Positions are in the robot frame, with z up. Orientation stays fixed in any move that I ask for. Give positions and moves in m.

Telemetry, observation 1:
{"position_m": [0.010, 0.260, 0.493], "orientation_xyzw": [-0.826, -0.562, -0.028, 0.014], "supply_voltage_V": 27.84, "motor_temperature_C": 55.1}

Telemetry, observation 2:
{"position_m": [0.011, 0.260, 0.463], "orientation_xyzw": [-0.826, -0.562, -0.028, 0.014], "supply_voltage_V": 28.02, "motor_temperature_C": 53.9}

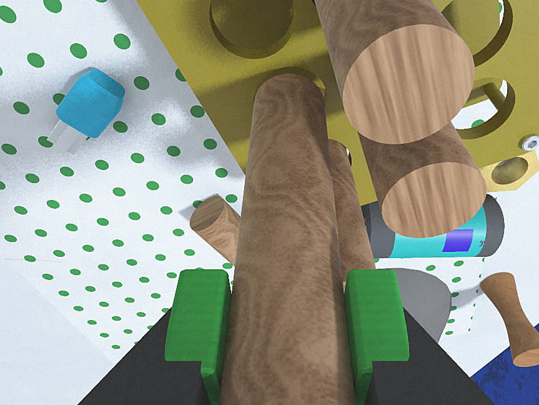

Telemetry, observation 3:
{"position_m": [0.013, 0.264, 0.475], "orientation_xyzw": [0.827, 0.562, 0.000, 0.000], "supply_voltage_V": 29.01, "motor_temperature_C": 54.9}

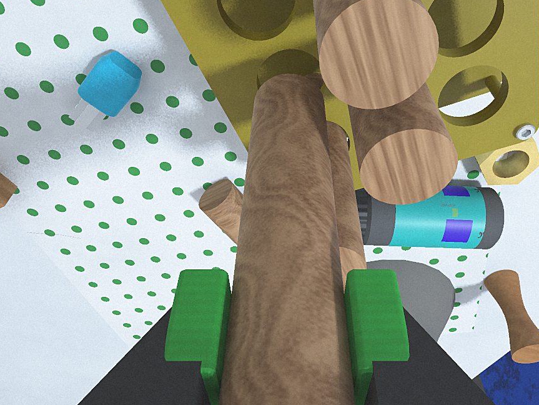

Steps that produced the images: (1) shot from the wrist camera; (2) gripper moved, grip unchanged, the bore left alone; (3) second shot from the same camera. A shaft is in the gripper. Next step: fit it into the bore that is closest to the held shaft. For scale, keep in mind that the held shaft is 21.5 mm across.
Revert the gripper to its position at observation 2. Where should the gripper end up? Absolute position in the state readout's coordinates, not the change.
[0.011, 0.260, 0.463]

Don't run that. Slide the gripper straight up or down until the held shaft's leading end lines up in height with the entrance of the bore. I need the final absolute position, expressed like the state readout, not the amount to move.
[0.013, 0.264, 0.457]

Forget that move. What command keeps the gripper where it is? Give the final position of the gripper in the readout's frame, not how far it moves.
[0.013, 0.264, 0.475]
